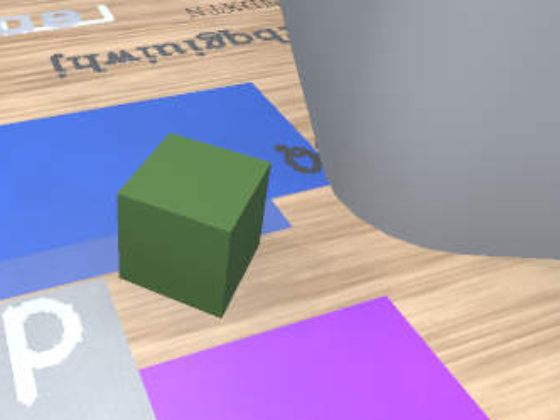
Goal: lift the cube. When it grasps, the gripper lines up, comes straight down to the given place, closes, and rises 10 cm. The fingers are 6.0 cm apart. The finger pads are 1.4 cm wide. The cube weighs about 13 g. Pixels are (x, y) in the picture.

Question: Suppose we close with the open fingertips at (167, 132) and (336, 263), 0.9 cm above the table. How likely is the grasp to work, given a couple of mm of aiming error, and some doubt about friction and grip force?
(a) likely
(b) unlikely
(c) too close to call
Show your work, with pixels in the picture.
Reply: Way in: clear.
The fingers overlap it by 1.6 cm from their tips.
They only catch its edge, so the first finger pushes it aside.
Answer: b
